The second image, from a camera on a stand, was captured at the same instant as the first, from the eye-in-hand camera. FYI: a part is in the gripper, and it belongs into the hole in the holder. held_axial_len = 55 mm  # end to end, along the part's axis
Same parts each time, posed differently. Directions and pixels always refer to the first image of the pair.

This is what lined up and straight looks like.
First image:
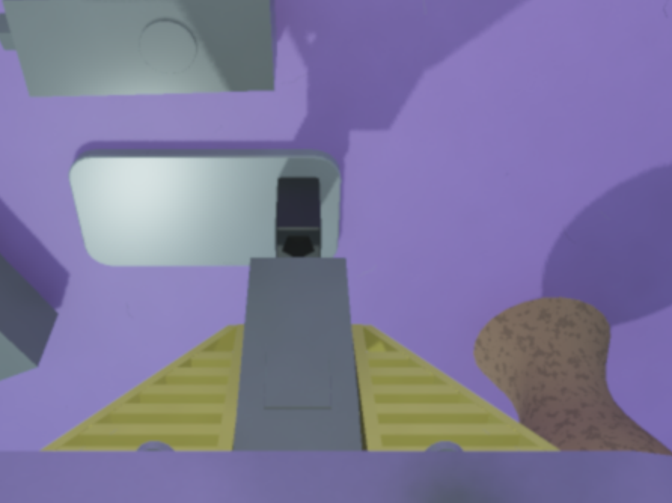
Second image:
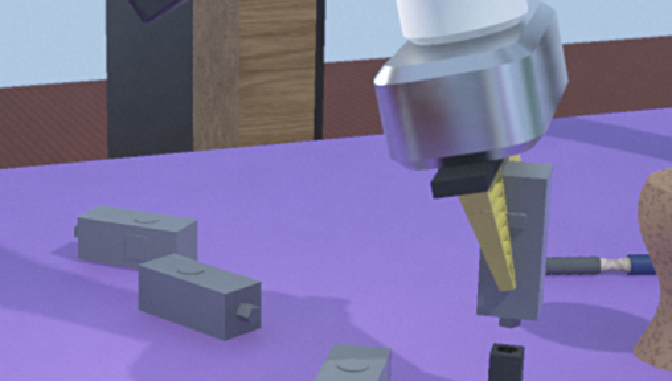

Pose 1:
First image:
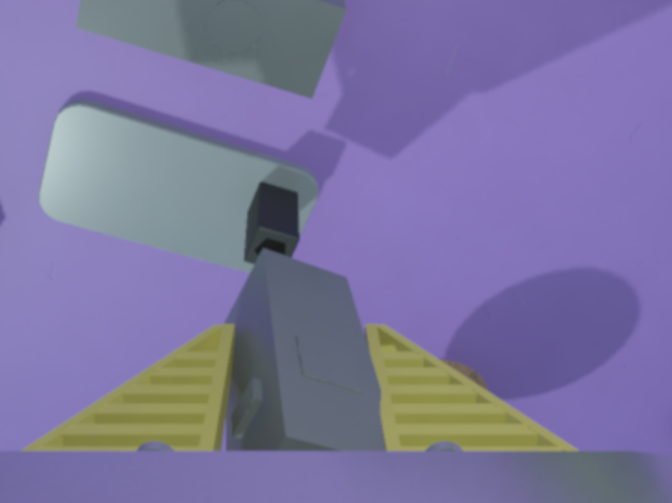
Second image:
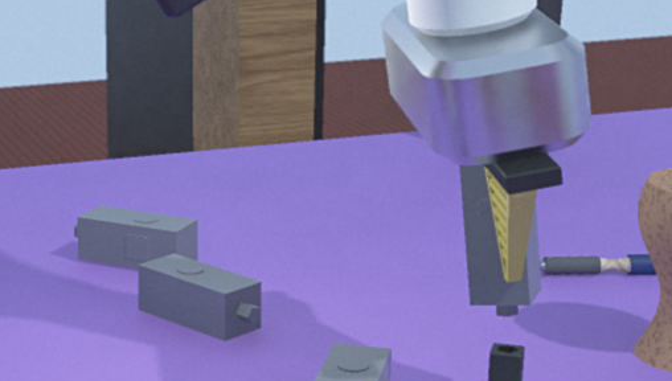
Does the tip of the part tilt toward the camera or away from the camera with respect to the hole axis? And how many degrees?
Away, 6 degrees
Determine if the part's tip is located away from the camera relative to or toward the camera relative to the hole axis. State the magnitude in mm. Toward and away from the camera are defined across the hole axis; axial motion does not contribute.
0 mm
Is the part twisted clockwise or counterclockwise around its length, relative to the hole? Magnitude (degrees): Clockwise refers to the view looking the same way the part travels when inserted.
Clockwise, 6 degrees
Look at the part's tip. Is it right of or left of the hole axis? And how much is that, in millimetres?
Right, 3 mm
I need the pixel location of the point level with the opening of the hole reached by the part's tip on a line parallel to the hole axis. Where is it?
(282, 250)

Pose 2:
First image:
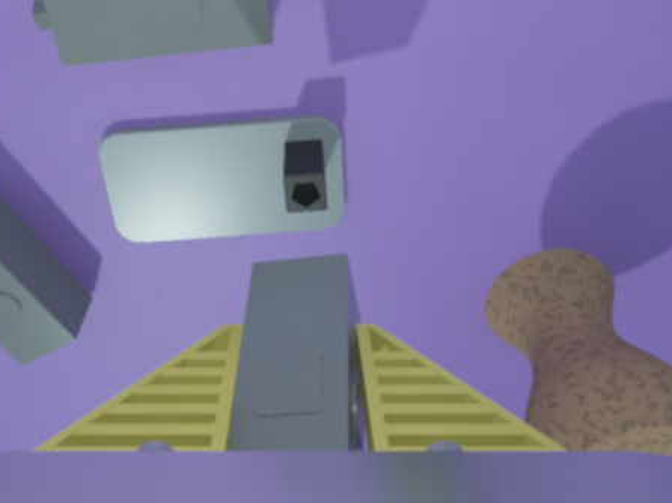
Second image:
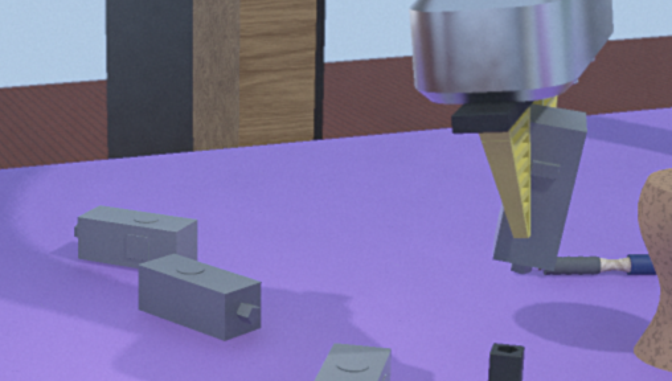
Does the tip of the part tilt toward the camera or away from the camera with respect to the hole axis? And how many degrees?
Toward, 9 degrees
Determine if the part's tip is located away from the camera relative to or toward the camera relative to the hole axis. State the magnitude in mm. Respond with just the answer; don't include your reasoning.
Away, 2 mm
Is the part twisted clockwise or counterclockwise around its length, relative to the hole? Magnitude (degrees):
Counterclockwise, 6 degrees
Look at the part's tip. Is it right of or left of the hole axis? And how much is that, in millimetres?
0 mm
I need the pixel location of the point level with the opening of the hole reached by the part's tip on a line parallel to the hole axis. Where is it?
(307, 202)

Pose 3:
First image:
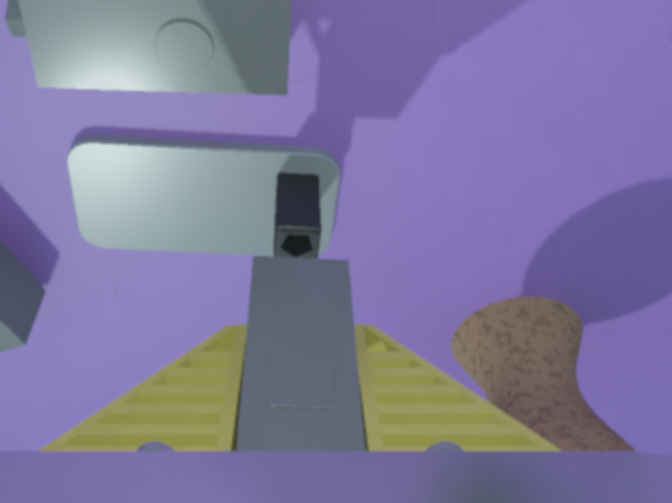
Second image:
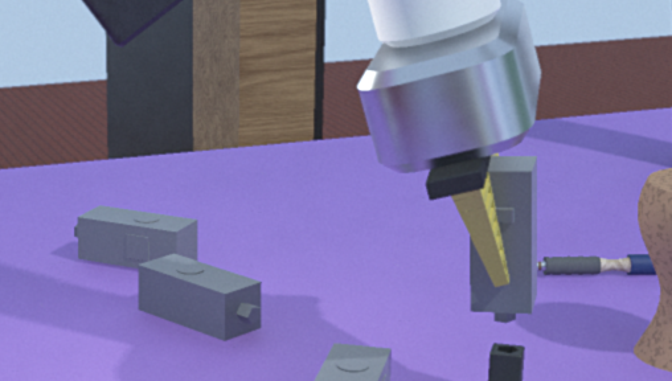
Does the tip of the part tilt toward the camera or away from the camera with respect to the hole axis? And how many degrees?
Away, 4 degrees
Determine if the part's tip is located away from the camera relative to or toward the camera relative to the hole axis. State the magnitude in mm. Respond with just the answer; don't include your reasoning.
Toward, 2 mm
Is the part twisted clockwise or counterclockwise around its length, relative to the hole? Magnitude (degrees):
Counterclockwise, 1 degree
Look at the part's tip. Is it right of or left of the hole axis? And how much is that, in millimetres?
0 mm
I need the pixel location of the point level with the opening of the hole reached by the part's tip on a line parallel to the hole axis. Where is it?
(297, 239)

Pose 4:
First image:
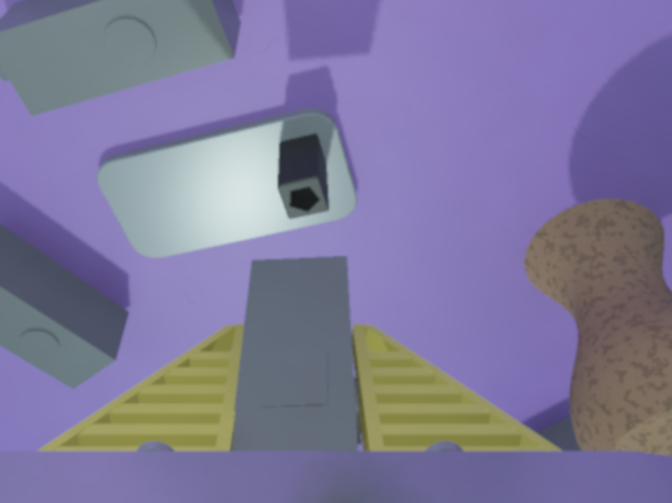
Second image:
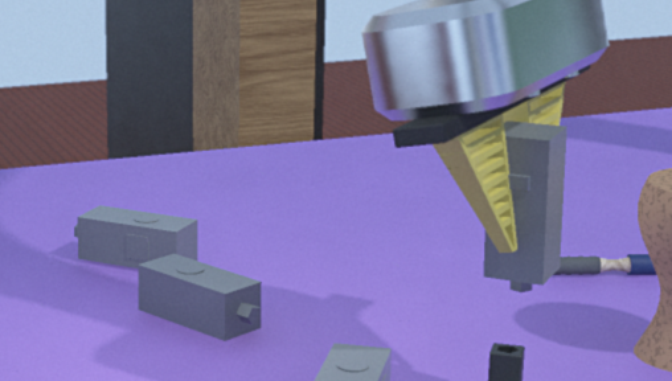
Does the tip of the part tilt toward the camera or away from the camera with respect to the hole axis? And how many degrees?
Away, 1 degree
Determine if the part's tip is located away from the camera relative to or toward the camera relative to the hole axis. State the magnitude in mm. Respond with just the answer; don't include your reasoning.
Away, 3 mm
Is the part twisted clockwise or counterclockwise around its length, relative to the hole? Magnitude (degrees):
Clockwise, 11 degrees
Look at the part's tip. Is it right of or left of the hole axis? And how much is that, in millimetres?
0 mm
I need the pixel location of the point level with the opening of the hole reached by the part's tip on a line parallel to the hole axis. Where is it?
(302, 210)
